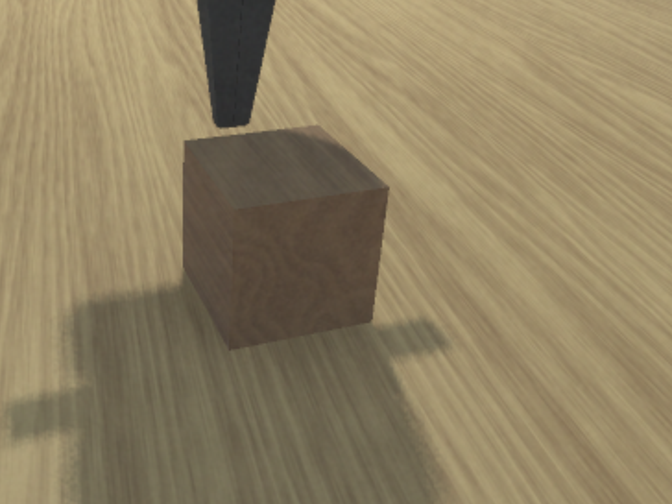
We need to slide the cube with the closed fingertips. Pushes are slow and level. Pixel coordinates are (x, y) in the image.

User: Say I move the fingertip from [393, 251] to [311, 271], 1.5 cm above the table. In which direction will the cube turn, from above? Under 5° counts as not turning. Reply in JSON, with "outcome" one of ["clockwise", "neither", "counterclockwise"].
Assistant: {"outcome": "clockwise"}
